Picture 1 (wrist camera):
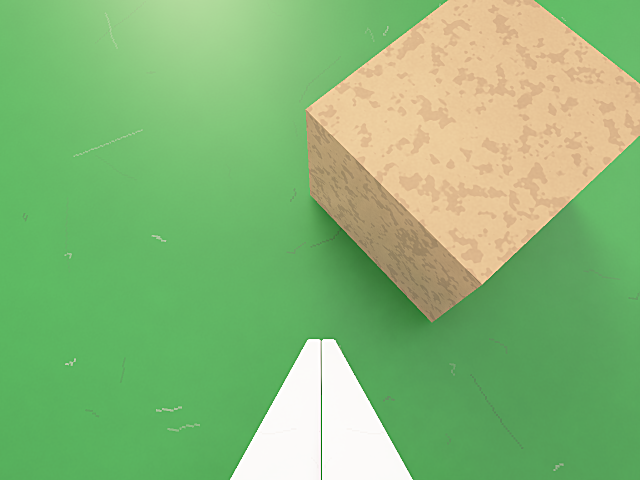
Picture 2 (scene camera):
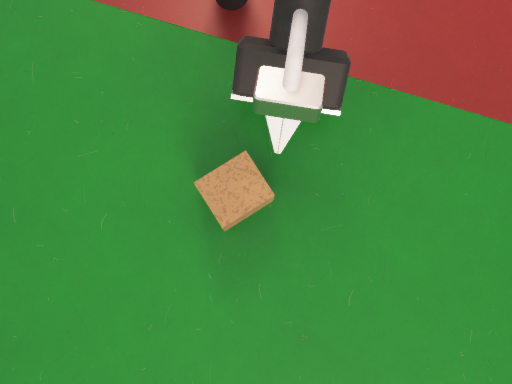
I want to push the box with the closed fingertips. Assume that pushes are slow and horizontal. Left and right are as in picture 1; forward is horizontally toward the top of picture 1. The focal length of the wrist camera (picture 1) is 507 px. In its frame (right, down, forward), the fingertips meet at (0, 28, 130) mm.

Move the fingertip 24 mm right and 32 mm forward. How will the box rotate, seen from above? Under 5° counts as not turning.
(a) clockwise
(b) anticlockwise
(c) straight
c

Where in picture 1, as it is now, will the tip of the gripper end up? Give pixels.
(409, 230)

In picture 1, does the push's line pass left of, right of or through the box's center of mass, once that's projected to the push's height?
Through it
